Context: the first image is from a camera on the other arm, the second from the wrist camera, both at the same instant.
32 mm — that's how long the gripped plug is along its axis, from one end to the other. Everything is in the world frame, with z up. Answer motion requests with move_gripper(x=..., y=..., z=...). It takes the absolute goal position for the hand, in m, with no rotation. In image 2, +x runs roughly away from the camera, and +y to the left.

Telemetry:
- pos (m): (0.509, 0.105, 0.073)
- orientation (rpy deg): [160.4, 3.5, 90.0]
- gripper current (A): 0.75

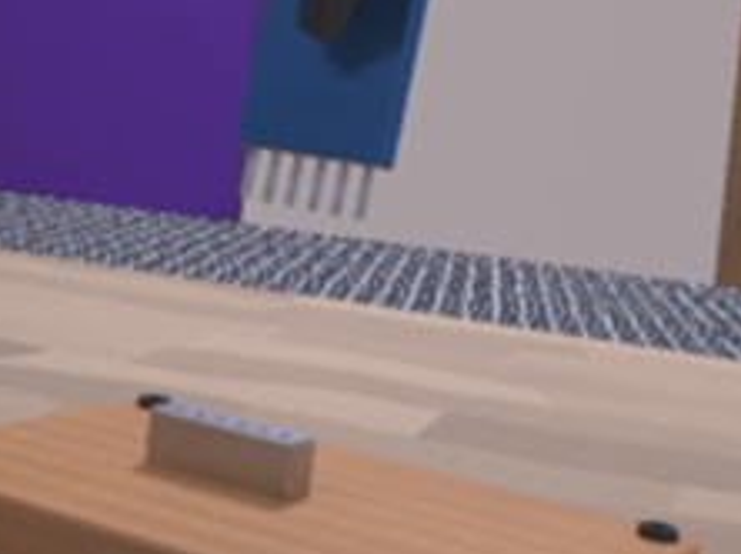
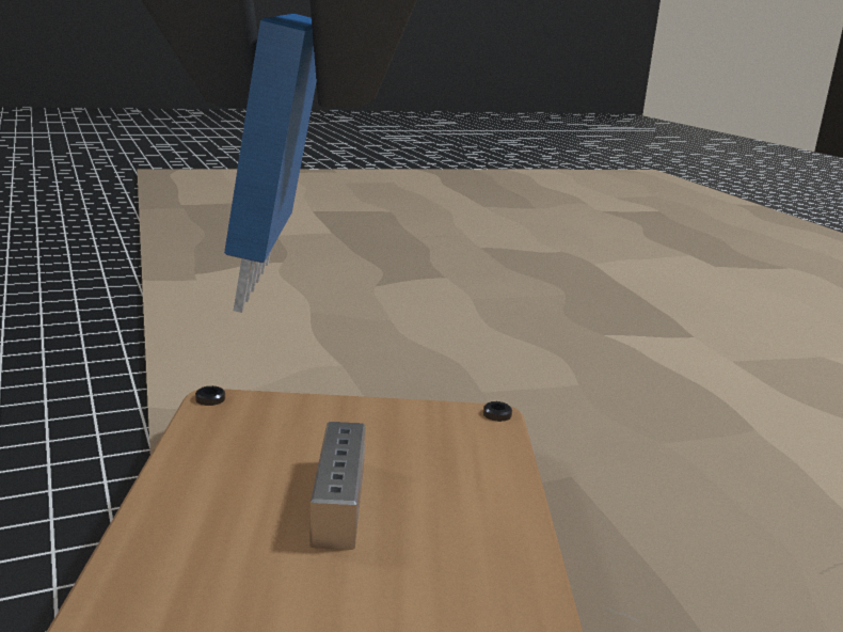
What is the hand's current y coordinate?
0.105

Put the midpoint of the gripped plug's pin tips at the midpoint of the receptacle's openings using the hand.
move_gripper(x=0.522, y=0.094, z=0.041)

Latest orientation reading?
[160.4, 3.5, 90.0]
